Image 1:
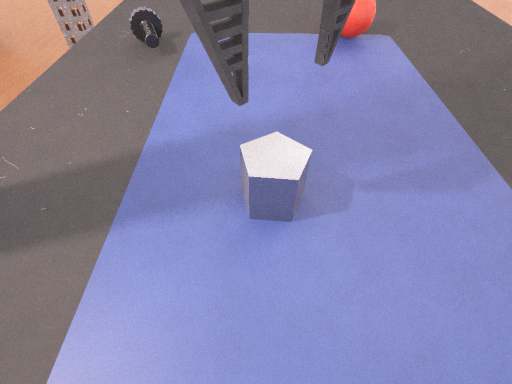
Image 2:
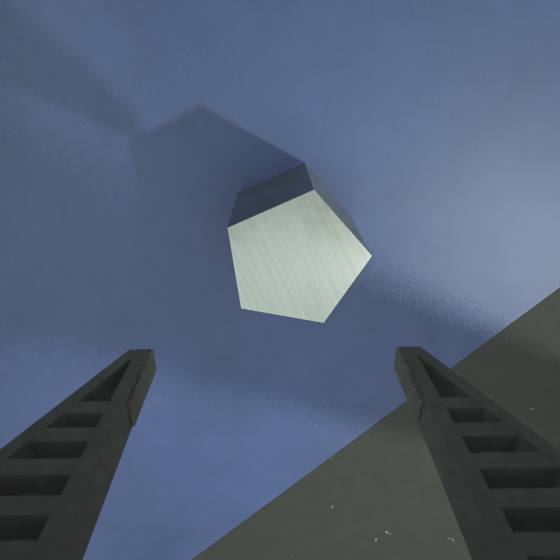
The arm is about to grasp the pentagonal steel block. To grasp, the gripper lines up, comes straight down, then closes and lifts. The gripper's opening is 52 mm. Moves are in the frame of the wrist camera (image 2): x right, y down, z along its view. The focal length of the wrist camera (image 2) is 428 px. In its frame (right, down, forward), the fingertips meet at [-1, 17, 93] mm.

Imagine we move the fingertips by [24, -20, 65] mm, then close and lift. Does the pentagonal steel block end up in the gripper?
No.
